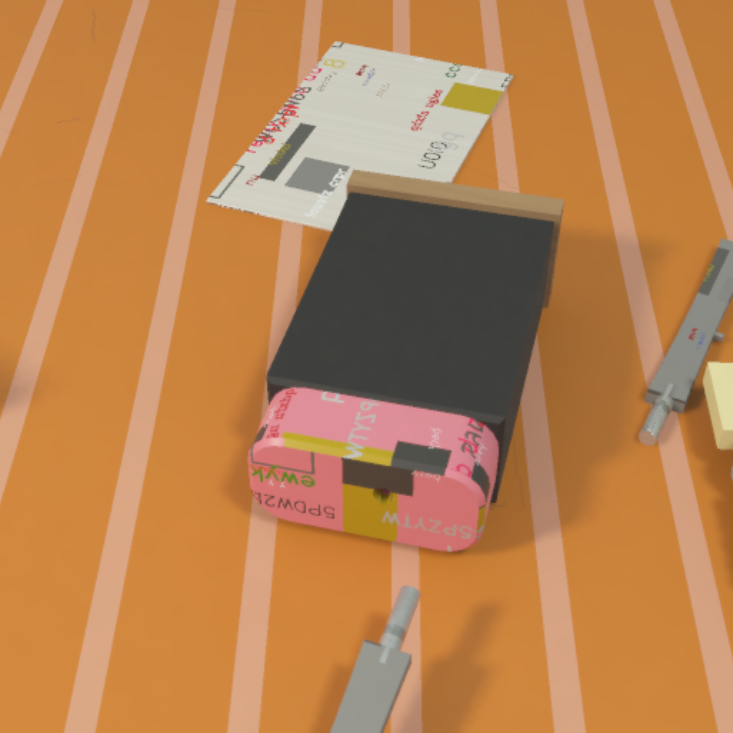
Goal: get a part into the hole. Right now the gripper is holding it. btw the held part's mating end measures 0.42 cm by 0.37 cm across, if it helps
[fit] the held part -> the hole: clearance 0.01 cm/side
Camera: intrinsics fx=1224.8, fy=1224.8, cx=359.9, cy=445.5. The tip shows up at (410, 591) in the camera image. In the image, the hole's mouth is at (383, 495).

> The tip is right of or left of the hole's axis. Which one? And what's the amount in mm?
Right, 9 mm
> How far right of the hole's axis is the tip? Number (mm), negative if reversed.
9
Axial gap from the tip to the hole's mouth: 18 mm
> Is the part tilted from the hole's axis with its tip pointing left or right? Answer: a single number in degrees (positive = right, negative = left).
4
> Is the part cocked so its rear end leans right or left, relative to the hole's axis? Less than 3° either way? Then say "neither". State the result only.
Left
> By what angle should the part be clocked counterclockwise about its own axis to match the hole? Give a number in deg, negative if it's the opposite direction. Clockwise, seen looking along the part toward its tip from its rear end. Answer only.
2
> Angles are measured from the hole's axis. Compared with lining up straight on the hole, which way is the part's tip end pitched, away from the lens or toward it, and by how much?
Toward the lens, 7°
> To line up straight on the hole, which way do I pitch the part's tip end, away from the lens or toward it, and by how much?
Away from the lens, 7°
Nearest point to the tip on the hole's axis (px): (357, 575)
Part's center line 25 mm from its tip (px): (360, 723)
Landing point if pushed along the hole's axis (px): (433, 510)
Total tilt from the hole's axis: 8°
